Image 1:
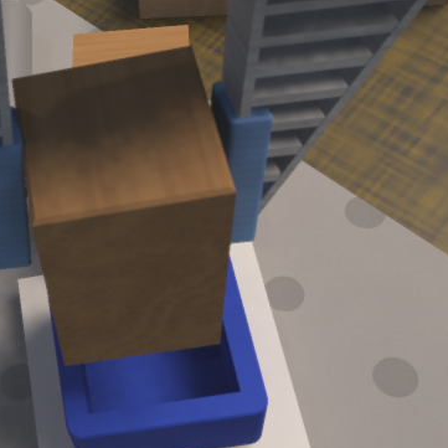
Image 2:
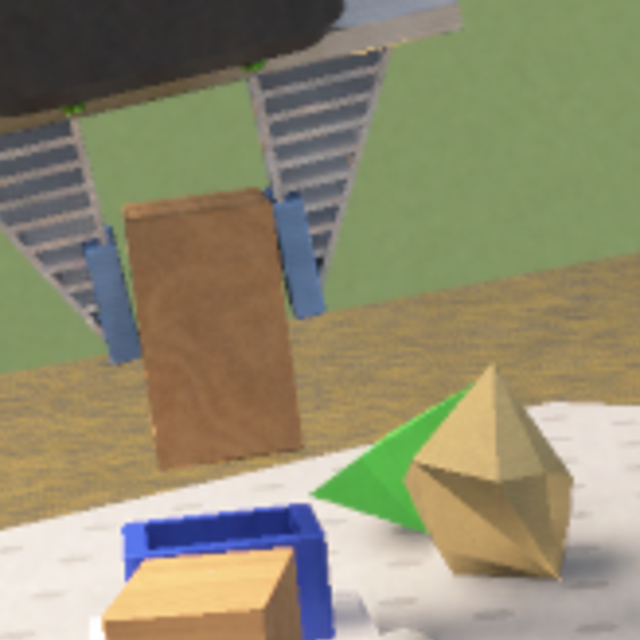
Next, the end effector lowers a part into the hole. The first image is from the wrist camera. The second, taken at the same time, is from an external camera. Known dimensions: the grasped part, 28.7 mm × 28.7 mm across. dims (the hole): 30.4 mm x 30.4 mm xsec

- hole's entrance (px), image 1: [149, 333]
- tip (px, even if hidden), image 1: [128, 289]
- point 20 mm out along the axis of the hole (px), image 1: [144, 293]
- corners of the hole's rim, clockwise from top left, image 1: [67, 281], [207, 257], [240, 391], [88, 414]
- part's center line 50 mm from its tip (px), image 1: [115, 130]
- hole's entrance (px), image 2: [220, 528]
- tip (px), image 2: [227, 447]
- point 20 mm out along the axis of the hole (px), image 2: [211, 431]
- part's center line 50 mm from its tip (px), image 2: [195, 204]
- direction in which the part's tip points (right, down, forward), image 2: [0.11, 0.98, 0.14]
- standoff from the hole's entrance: 16.8 mm
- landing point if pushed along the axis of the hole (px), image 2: [235, 529]
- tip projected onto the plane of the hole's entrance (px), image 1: [133, 323]
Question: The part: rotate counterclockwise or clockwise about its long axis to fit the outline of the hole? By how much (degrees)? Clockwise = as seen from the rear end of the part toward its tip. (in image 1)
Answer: clockwise, 0.2 deg
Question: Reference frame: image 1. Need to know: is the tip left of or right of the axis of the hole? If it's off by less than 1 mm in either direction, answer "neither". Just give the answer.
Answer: left
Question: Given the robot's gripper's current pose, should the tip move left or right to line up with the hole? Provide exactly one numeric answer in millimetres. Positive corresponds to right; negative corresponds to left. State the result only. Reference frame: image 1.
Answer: 2.9
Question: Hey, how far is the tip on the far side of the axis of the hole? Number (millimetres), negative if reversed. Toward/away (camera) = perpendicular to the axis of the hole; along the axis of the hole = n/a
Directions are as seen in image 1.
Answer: 2.7
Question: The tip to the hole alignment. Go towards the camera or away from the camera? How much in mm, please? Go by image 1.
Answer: towards, 2.7 mm
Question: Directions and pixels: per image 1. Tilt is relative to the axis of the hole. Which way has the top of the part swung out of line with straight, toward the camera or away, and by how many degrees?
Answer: Away from the camera, 3.2°
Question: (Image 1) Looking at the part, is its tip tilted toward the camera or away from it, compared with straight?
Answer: toward
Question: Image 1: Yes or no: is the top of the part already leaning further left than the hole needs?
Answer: no
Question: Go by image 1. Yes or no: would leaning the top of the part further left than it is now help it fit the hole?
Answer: yes
